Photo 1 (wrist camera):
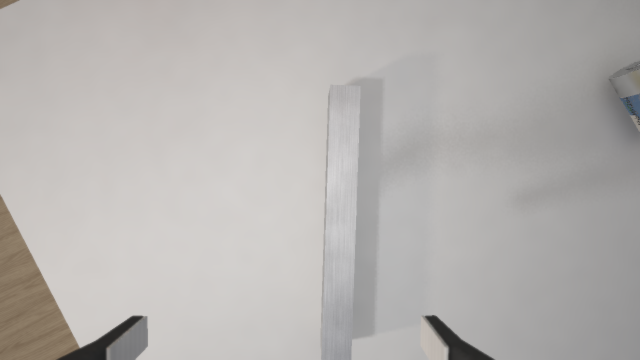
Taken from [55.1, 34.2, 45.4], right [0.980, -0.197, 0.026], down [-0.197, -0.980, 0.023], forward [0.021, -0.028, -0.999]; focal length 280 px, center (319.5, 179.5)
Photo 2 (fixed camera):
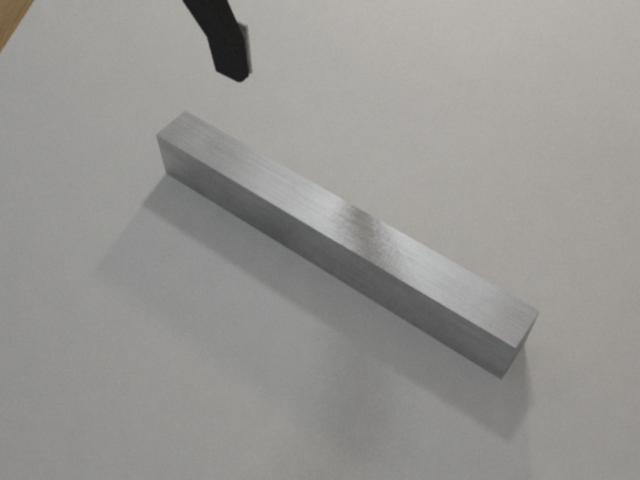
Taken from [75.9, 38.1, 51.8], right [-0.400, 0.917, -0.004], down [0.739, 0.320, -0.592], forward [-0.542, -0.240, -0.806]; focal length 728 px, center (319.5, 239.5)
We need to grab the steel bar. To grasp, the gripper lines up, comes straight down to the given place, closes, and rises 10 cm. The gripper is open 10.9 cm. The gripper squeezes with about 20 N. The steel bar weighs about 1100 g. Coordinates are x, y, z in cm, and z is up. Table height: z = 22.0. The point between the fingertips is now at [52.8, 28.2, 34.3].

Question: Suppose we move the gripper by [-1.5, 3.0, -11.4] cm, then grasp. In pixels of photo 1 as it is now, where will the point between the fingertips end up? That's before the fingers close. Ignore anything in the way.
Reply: [273, 219]

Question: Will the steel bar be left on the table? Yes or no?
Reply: Yes
